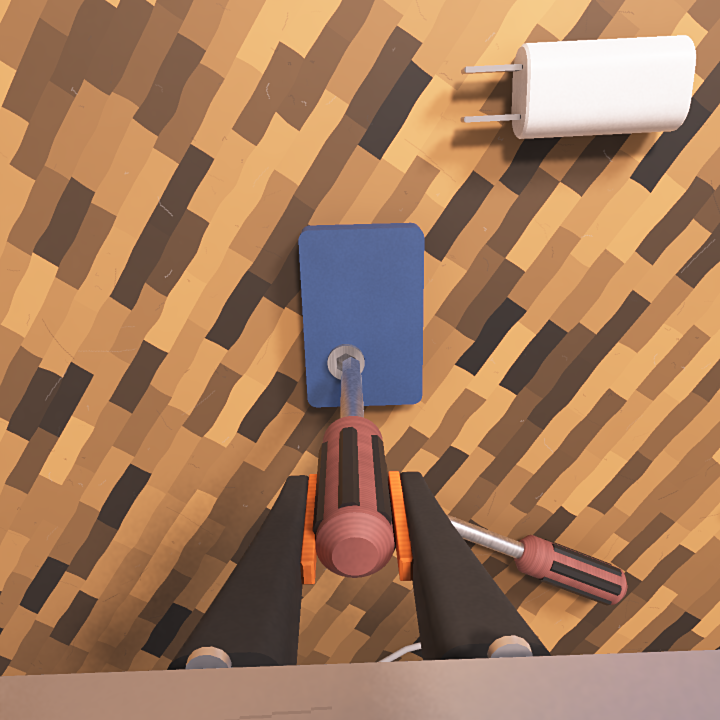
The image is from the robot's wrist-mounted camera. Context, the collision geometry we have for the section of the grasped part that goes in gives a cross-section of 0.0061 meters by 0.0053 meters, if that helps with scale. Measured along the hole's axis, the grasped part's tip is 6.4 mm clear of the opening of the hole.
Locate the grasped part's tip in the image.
x=351, y=365
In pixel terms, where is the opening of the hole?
x=346, y=363
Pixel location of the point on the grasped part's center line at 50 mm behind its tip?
x=352, y=443
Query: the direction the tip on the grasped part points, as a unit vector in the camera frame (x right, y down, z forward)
[-0.02, -0.36, 0.93]
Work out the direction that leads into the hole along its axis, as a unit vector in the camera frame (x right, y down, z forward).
[-0.02, -0.35, 0.93]
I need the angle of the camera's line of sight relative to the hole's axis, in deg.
21 deg
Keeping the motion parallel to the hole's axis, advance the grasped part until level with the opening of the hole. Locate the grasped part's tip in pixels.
x=350, y=358
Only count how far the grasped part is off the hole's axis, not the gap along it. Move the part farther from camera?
Yes
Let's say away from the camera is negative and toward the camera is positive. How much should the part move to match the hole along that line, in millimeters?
-1.7 mm
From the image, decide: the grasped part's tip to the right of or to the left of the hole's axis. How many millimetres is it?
right, 1.6 mm
